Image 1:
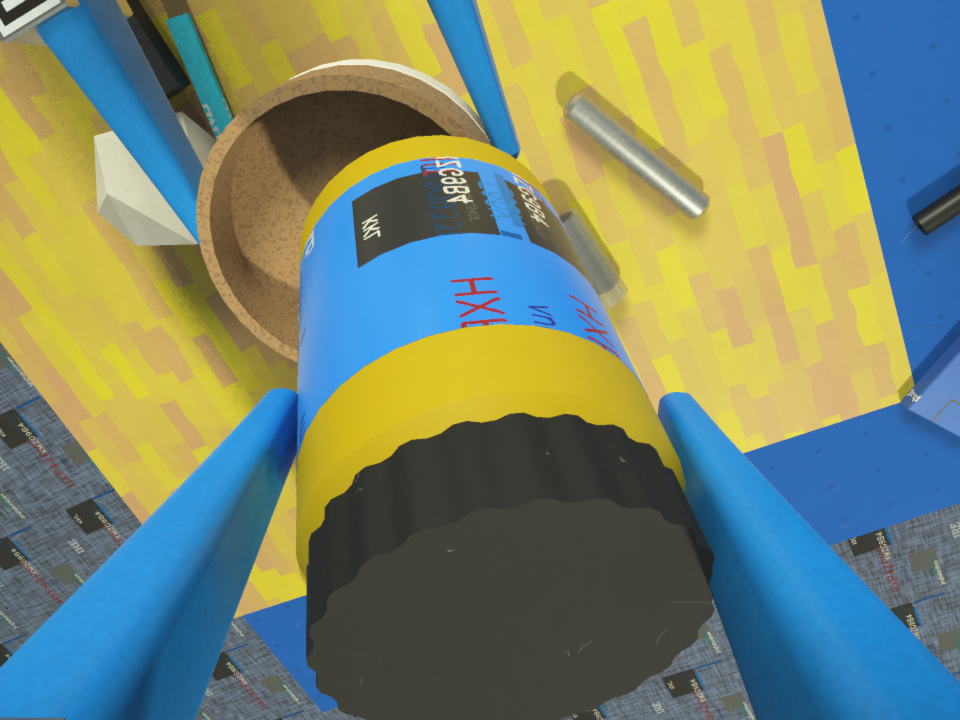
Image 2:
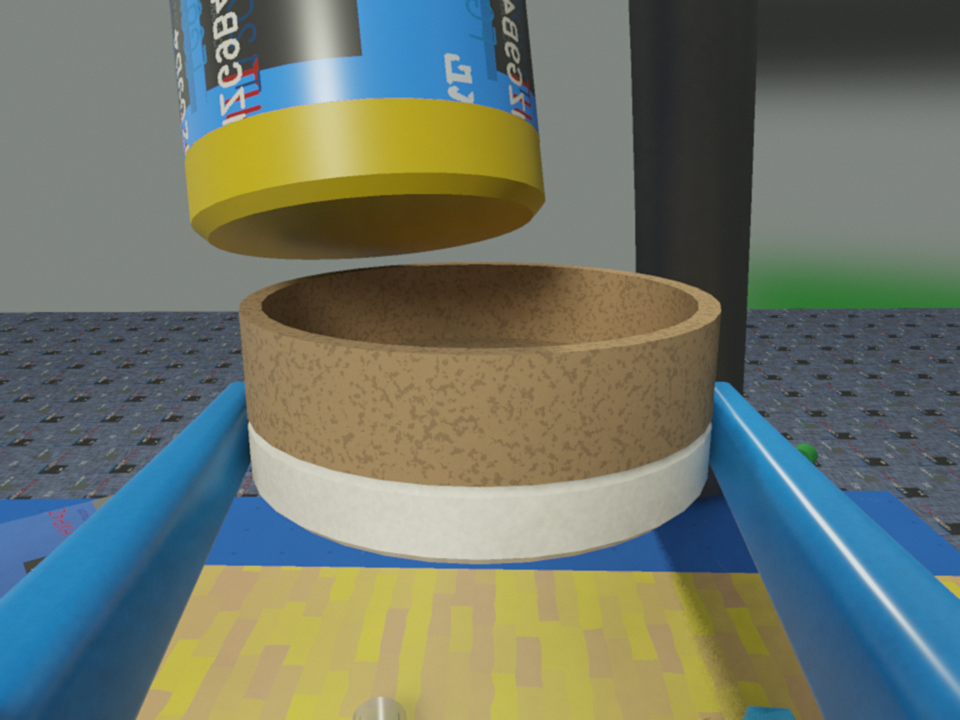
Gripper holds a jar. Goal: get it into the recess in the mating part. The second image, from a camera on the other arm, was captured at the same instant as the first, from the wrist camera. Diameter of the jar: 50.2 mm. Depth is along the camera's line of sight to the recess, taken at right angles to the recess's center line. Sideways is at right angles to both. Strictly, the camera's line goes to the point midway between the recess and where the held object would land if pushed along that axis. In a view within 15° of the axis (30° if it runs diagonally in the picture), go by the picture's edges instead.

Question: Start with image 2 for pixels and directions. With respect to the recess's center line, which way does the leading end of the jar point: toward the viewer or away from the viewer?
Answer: toward
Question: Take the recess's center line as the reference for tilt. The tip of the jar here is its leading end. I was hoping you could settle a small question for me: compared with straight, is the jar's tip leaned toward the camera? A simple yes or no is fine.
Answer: Yes
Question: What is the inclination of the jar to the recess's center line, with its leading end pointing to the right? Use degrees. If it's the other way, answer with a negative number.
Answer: 5
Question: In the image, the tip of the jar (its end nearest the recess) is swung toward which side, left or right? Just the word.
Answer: right
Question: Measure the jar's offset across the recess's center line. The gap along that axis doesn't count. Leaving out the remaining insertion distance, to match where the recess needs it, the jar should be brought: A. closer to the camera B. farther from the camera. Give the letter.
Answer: A
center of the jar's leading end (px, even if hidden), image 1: (431, 253)
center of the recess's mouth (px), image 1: (353, 240)
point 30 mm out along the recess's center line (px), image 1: (321, 298)
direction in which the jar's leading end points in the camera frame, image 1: [-0.17, -0.63, 0.76]
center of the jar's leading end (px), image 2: (375, 232)
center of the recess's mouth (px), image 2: (479, 295)
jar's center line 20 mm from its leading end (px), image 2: (361, 96)
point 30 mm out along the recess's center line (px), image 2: (479, 66)
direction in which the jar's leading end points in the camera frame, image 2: [0.10, 1.00, -0.01]
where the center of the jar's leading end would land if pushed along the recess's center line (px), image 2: (376, 286)
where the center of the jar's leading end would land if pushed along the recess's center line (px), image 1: (435, 240)
